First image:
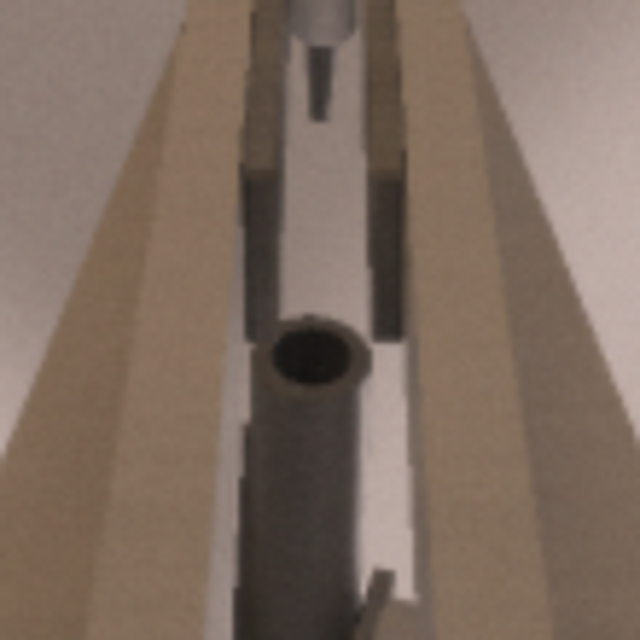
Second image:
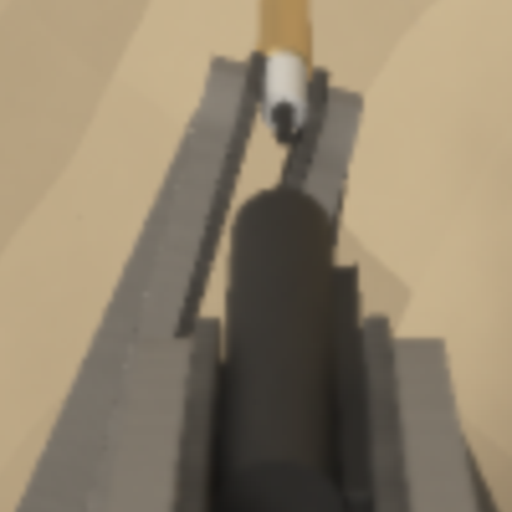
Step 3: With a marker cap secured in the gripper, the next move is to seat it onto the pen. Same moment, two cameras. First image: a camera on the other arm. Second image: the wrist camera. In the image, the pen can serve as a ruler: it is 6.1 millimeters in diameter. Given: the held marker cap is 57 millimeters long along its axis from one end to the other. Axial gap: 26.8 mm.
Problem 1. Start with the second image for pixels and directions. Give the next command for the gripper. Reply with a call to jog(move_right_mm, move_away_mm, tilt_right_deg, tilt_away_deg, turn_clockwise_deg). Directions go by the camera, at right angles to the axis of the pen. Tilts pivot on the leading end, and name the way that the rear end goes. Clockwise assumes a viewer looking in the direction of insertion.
jog(0.0, -0.4, 0, 0, 0)
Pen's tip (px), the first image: x=320, y=115
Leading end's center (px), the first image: x=311, y=356
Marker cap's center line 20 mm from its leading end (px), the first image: x=306, y=514
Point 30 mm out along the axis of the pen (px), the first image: x=312, y=379
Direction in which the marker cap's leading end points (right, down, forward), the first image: [0.02, -0.87, -0.49]
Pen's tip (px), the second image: x=283, y=139
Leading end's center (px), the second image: x=282, y=233
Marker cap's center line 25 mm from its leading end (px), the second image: x=280, y=340
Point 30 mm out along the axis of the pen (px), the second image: x=281, y=241
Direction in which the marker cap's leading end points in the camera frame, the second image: [0.02, -0.39, 0.92]
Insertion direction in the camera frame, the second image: [0.02, -0.39, 0.92]
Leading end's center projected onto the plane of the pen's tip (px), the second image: x=283, y=142
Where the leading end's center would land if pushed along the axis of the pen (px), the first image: x=318, y=118
